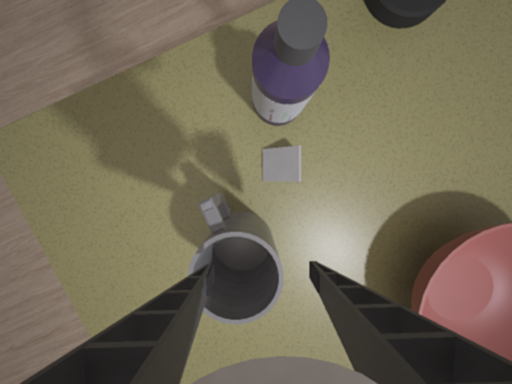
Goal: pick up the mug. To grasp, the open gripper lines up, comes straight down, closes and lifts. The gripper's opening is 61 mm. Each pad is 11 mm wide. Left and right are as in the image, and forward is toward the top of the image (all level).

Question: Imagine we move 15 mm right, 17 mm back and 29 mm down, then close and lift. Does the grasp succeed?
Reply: Yes

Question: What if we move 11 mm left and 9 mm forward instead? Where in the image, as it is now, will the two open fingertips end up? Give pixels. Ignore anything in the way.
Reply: [197, 258] and [291, 256]

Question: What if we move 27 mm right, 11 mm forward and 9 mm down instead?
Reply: [256, 250] and [345, 248]

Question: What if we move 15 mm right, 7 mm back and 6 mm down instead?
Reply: [237, 277] and [327, 275]

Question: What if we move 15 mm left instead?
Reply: [190, 271] and [284, 269]

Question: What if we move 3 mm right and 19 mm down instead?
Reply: [222, 259] and [305, 257]

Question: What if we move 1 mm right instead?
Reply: [215, 271] and [310, 269]

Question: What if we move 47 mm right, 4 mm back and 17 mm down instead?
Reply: [283, 265] and [366, 262]

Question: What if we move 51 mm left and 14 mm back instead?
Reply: [135, 292] and [229, 289]
